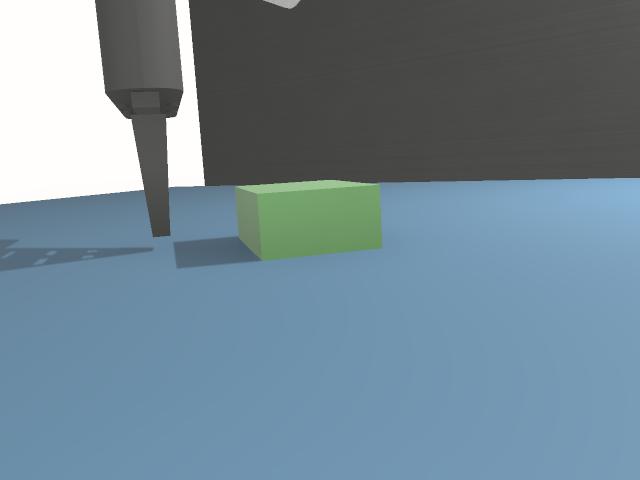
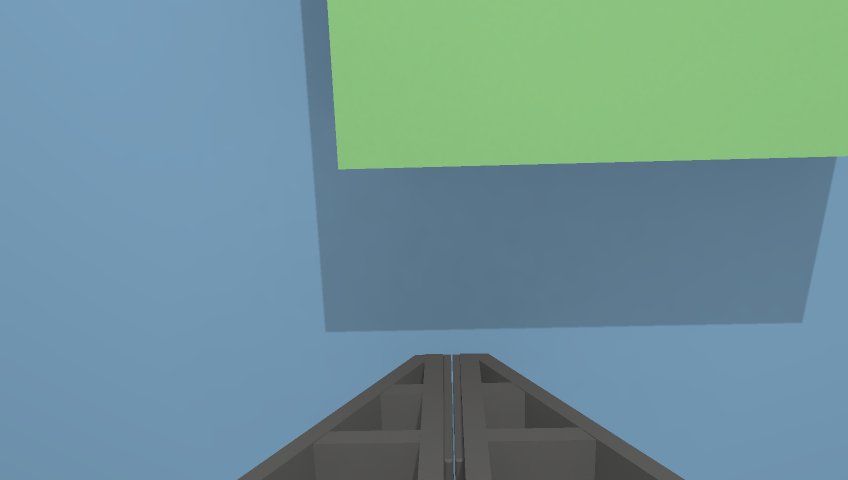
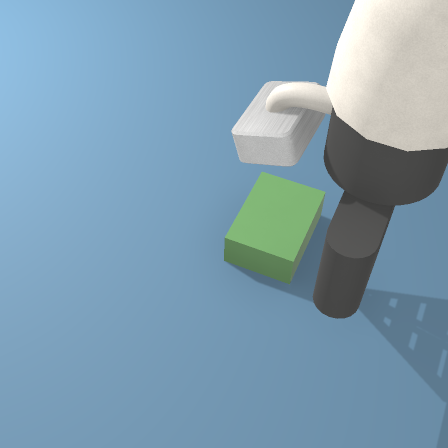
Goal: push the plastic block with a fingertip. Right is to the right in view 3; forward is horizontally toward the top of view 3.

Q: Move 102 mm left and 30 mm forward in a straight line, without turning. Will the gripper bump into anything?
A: Yes
